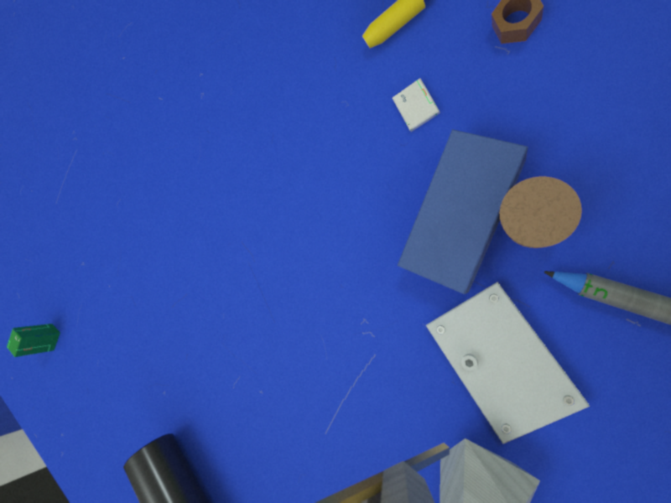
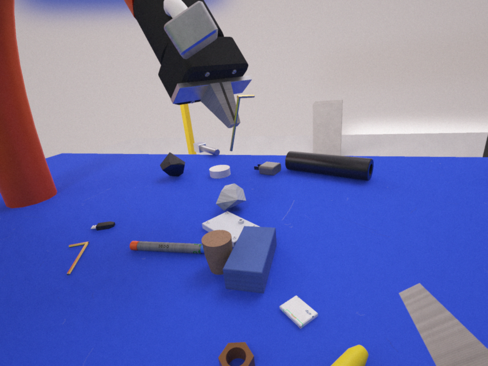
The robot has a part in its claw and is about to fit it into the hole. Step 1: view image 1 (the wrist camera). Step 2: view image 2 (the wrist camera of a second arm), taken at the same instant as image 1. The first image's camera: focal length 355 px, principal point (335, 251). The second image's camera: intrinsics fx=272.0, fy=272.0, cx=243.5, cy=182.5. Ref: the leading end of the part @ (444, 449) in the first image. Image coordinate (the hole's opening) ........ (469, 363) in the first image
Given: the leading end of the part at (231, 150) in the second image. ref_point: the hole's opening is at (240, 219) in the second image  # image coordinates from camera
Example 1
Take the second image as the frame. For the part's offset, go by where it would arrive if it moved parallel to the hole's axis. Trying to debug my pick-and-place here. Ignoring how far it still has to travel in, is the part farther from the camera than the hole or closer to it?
Farther
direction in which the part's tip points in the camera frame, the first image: [0.62, 0.22, 0.75]
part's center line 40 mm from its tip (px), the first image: (351, 495)
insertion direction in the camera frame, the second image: [0.10, 0.92, 0.37]
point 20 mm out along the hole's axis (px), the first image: (464, 374)
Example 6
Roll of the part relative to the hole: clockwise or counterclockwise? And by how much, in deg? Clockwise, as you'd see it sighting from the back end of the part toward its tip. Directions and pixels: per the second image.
Can't tell exactly from this view: probably between 18 degrees clockwise and 16 degrees counterclockwise. A closer look or another angle would help.
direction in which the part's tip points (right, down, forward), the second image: [-0.16, 0.86, 0.49]
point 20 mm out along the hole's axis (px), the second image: (239, 204)
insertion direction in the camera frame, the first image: [0.44, 0.05, 0.90]
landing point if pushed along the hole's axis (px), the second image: (239, 219)
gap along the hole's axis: 84.5 mm
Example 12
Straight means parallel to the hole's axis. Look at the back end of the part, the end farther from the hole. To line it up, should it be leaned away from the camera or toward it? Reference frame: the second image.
Away
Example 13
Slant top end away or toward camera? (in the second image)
away
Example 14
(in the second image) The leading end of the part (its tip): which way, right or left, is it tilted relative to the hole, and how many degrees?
Left, 14°
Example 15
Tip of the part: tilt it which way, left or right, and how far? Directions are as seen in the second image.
14° to the right
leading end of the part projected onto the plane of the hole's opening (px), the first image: (473, 368)
